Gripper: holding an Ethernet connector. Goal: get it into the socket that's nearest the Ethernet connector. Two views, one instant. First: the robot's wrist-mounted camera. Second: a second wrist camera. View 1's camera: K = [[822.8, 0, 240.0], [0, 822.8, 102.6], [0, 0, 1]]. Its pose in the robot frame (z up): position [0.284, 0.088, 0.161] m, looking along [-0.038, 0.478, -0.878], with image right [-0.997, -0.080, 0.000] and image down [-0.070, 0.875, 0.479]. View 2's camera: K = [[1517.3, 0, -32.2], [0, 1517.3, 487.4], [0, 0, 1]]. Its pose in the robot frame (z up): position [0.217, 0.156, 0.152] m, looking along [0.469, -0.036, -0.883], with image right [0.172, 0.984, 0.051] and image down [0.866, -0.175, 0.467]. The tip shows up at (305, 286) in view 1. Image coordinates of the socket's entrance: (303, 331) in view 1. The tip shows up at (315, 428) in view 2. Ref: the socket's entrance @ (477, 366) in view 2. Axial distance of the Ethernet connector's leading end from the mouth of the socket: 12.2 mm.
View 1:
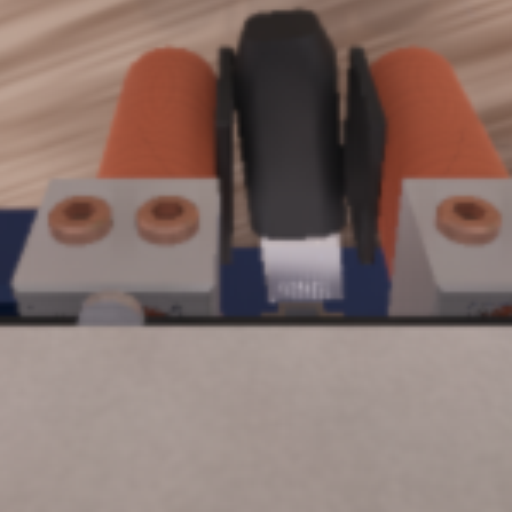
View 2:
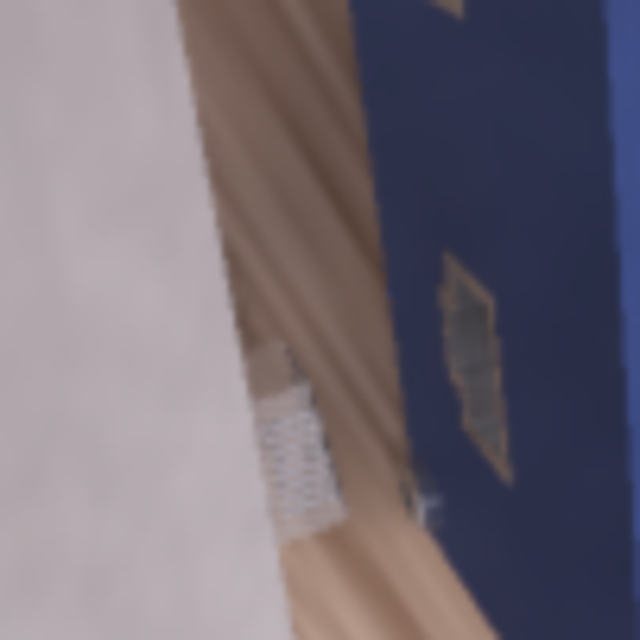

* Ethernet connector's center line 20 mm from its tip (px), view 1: (296, 186)
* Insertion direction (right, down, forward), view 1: [0.00, 0.88, 0.48]
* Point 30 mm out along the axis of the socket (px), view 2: (60, 471)
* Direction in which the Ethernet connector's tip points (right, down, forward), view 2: [0.93, -0.35, -0.10]
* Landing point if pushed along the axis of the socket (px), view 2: (491, 384)
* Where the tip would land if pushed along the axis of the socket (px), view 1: (303, 342)
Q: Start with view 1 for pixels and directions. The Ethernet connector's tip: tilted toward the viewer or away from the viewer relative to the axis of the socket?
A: Away
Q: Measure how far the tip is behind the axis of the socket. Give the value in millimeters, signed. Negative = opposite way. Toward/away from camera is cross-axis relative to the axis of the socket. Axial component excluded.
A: -2.6
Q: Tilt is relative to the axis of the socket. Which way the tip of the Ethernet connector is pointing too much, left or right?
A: It points too much to the right.
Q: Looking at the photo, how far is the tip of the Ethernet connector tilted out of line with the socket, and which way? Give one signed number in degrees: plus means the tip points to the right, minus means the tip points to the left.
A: 6°
